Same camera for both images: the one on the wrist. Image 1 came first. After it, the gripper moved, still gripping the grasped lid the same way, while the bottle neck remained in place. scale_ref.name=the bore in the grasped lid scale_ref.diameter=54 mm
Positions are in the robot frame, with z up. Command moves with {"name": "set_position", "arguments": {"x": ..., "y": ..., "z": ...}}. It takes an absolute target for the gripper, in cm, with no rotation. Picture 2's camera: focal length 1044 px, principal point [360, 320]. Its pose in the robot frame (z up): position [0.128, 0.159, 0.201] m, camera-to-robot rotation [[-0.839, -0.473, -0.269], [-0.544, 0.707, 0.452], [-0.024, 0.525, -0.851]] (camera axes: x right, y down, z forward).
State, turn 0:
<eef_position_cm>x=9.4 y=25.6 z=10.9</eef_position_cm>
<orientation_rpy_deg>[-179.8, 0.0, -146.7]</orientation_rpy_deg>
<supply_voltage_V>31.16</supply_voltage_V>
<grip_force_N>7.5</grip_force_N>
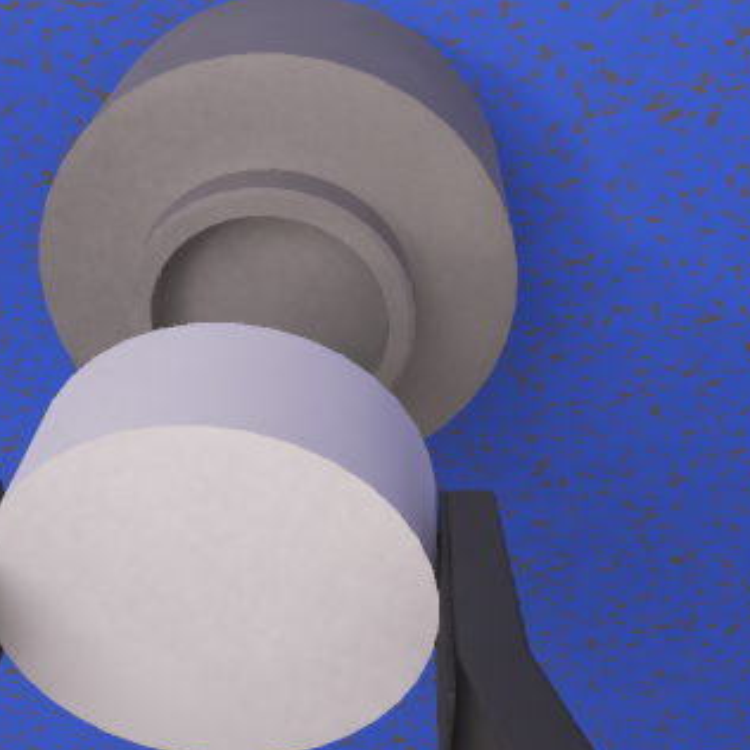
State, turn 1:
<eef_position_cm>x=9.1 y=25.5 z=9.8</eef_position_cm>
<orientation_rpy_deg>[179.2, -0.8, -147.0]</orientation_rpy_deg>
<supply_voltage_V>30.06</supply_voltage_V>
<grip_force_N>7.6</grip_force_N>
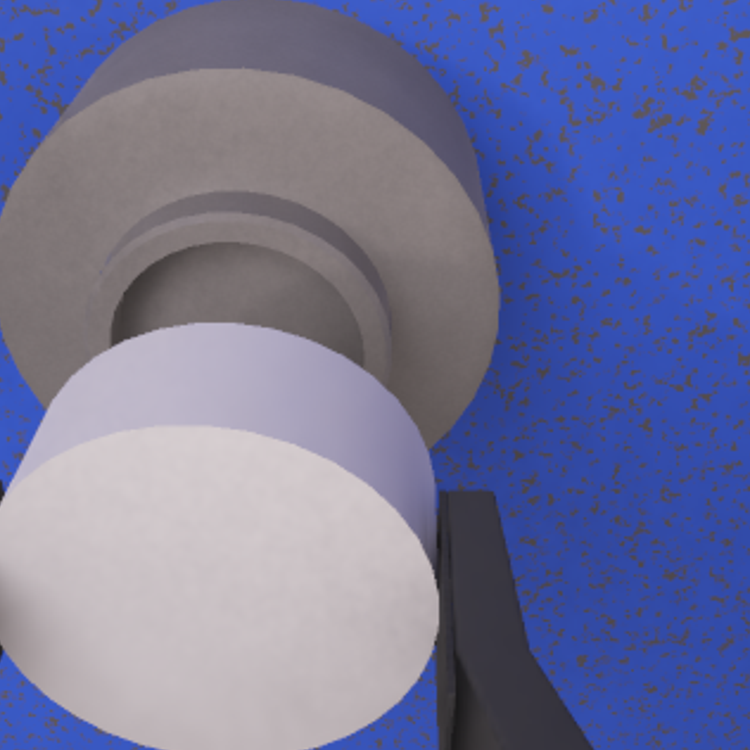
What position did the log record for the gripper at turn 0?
x=9.4 y=25.6 z=10.9
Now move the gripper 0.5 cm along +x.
{"name": "set_position", "arguments": {"x": 9.6, "y": 25.5, "z": 9.8}}
